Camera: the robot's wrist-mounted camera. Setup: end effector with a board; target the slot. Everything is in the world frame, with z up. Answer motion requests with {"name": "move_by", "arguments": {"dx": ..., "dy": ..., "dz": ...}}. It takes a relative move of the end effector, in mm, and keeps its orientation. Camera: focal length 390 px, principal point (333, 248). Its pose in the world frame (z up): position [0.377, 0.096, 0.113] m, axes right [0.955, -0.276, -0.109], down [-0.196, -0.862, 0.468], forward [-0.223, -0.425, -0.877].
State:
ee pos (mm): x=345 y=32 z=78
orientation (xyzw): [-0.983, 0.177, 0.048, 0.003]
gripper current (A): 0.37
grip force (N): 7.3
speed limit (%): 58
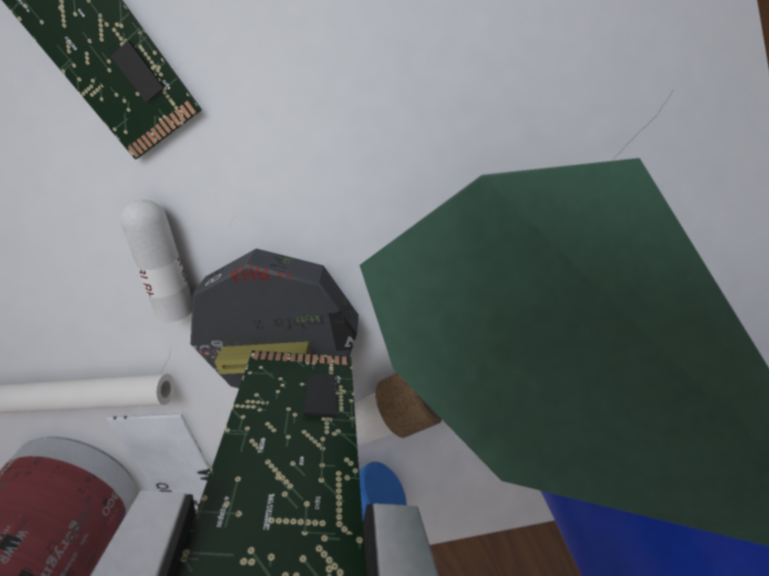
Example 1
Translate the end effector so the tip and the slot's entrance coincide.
{"name": "move_by", "arguments": {"dx": -22, "dy": -13, "dz": -14}}
